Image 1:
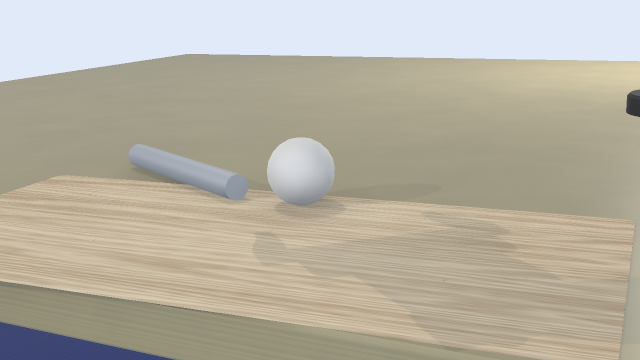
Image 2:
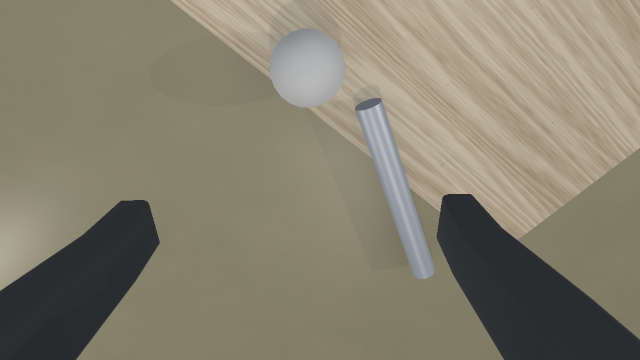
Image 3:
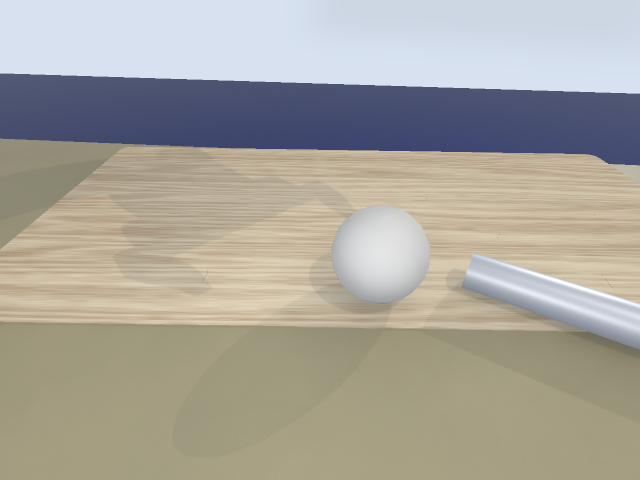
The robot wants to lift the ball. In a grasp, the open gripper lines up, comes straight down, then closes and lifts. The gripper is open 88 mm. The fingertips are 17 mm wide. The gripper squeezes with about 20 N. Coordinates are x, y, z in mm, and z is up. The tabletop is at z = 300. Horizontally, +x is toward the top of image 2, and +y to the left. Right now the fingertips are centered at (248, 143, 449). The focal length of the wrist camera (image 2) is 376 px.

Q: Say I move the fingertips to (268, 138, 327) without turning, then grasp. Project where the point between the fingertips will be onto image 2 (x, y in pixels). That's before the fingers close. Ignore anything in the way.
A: (316, 71)

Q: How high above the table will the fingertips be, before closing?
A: 27 mm

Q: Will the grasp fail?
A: No.
